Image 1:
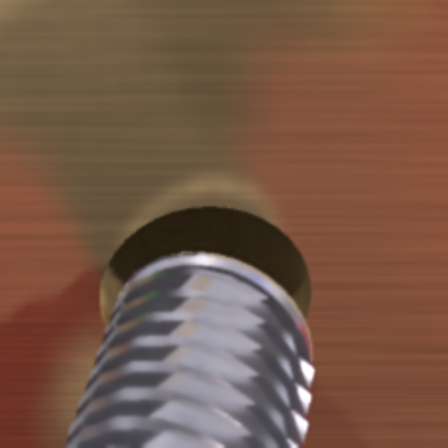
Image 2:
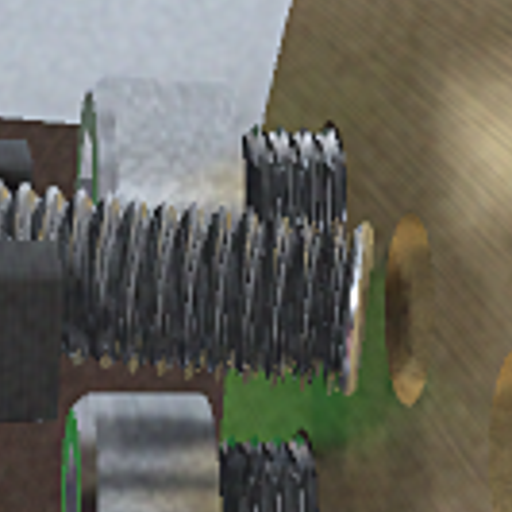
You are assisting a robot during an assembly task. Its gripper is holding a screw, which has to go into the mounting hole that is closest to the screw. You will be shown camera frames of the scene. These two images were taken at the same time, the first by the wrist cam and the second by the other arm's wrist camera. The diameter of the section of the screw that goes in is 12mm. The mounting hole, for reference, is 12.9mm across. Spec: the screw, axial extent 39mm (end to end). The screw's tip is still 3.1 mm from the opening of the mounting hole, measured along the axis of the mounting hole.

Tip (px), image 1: x=212, y=334
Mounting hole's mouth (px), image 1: x=205, y=296
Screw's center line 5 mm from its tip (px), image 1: x=197, y=395
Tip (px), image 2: x=363, y=309
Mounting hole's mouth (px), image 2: x=408, y=308
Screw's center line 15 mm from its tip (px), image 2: x=142, y=284
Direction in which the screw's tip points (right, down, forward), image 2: [0.99, 0.11, -0.05]
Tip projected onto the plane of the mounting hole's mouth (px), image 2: x=408, y=310
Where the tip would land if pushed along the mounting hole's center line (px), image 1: x=205, y=298
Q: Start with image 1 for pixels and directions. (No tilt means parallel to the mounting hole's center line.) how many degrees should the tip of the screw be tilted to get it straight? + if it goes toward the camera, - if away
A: +4°
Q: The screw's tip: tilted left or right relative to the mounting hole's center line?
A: Right
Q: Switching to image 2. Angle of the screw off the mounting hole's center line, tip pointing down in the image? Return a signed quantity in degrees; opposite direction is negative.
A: 6
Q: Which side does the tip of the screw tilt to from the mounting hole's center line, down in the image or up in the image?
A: Down
